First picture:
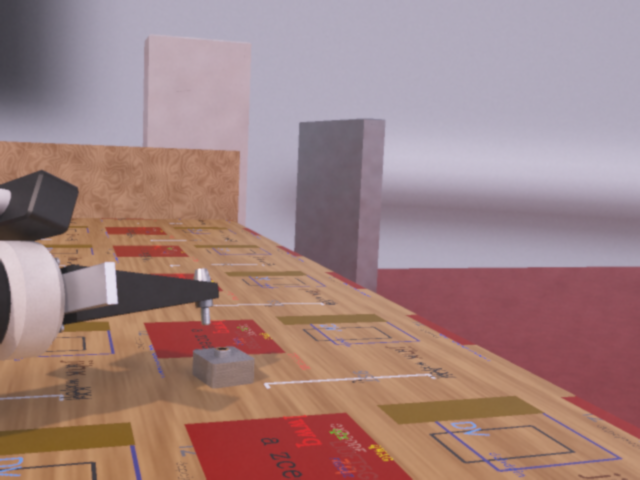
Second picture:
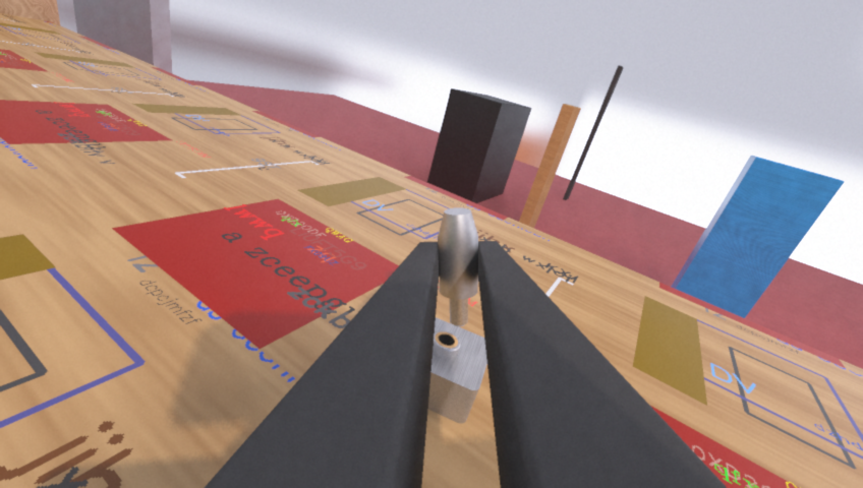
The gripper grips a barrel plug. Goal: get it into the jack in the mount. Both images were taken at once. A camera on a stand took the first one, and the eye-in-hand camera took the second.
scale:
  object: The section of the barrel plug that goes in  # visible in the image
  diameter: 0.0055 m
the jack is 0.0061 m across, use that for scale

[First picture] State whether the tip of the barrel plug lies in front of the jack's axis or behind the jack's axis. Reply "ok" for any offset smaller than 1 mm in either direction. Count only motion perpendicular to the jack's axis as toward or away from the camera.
In front

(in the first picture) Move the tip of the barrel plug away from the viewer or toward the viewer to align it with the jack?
Away

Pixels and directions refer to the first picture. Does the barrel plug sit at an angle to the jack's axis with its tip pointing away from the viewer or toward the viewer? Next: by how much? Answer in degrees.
15 deg toward

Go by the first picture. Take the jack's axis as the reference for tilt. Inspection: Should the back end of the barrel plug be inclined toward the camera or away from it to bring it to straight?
The back end should be inclined 15° toward the camera.

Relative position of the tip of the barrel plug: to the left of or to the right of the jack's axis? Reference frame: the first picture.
Left

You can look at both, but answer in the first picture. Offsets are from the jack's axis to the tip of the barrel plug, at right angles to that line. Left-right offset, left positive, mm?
10.5 mm

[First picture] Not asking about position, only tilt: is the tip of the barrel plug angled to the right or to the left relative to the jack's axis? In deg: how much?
7 deg right

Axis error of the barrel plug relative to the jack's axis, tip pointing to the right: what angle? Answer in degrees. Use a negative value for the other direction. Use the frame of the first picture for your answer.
7
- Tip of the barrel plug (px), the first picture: [206, 325]
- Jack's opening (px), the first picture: [222, 348]
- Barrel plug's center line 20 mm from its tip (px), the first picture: [203, 292]
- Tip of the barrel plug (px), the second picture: [458, 323]
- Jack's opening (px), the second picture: [446, 339]
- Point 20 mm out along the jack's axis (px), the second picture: [462, 292]
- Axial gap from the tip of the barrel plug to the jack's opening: 17.3 mm
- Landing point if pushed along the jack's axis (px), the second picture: [444, 366]
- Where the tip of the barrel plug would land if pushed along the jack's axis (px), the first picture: [205, 352]
